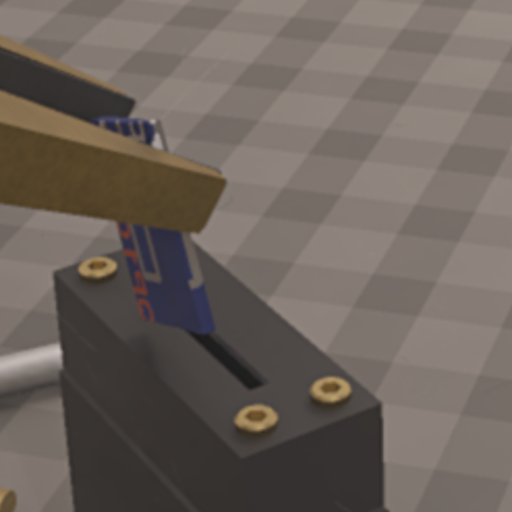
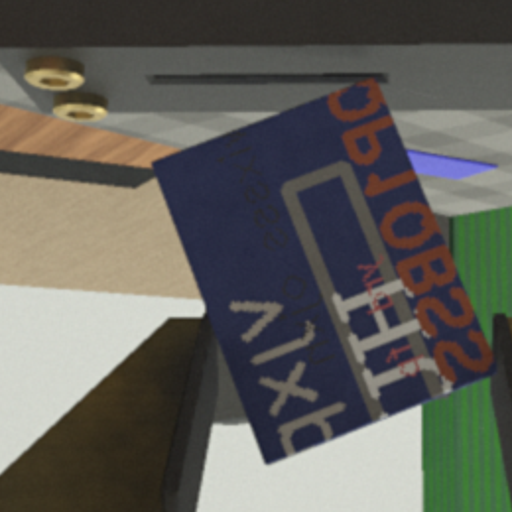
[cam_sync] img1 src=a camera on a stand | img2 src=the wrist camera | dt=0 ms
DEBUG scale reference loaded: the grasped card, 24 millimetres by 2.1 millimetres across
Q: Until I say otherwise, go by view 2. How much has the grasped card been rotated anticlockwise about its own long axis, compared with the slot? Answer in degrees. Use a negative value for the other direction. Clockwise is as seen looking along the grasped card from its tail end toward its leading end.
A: -1
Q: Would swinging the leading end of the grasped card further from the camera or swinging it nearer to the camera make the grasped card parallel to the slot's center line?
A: nearer
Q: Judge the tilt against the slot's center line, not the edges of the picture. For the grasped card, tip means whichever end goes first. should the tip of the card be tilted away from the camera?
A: no
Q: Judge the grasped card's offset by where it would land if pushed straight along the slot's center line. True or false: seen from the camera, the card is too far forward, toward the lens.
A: True
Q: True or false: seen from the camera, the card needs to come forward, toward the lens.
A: False
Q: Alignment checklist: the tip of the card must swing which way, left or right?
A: right
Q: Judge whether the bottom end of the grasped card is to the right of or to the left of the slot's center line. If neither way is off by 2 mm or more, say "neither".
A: neither
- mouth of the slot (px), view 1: (218, 348)
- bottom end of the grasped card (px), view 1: (177, 325)
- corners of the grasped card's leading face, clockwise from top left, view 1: (142, 319), (154, 315), (216, 330), (203, 335)
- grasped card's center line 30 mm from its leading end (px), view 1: (126, 132)
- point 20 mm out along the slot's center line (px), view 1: (210, 234)
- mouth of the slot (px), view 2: (267, 79)
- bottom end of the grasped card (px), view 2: (263, 121)
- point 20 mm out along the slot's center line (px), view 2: (265, 265)
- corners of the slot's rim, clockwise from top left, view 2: (150, 76), (382, 74), (383, 81), (154, 83)
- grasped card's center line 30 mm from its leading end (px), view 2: (375, 399)
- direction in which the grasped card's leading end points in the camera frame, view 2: [-0.37, -0.90, 0.22]
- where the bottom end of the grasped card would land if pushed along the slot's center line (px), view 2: (264, 60)
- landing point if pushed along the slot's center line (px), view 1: (180, 361)
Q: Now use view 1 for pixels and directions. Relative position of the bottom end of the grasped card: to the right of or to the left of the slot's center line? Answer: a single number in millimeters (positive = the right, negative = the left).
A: -5.7
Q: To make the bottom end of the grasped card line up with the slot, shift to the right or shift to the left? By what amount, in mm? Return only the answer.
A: right, 5.7 mm
